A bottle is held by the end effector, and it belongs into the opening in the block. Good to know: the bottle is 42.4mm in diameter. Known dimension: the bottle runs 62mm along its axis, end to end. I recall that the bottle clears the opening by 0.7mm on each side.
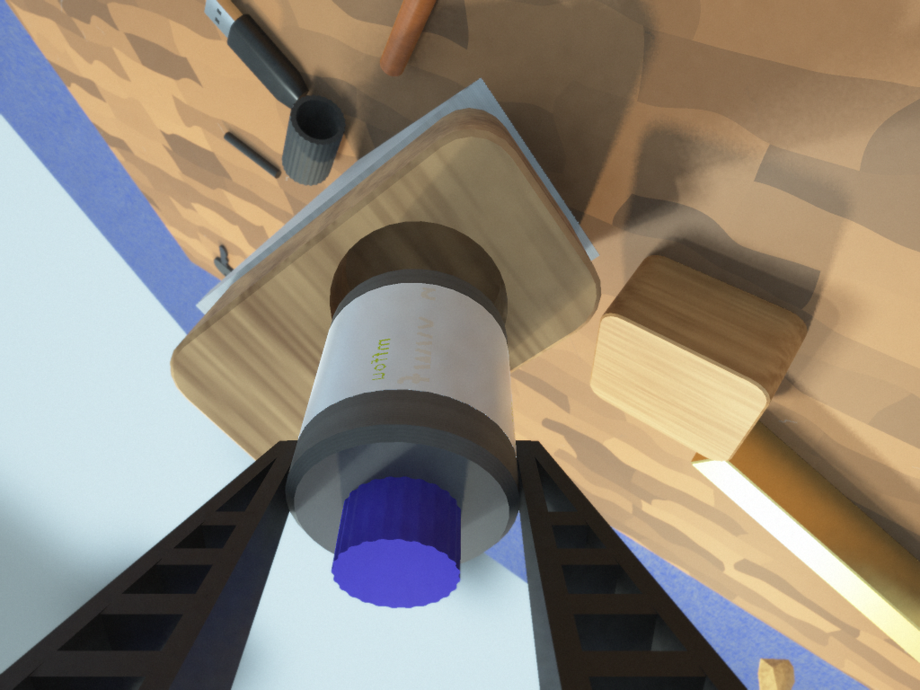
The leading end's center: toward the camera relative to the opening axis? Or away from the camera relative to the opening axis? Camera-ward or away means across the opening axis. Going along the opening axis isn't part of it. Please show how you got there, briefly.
Leading end at (419, 338), opening at (418, 308)
Gap along the axis ≈ 5.4 mm
Pushed straight in, it lands at (420, 329)
Its miss has a component of 20.2 px away from the camera
Scale that way ≈ 3.64 px/mm
Offset = 20.2 / 3.64 = 5.5 mm
Answer: away
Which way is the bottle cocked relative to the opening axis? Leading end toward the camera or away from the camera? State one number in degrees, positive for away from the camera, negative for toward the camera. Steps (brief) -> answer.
Leading end at (419, 338)
50 mm back along its center line: (402, 512)
If it were straight, that would be at (401, 471)
The difference has a component of 45.0 px away from the camera
At about 4.43 px/mm, that's 45.0 / 4.43 = 10.2 mm
Its back end leans asin(10.2 / 50) = 12° that way, so its leading end points toward the camera
Answer: -12
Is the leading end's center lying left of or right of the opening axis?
right
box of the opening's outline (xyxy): [329, 221, 507, 384]
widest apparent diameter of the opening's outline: 178 px
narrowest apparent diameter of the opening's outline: 162 px
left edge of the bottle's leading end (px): (340, 328)
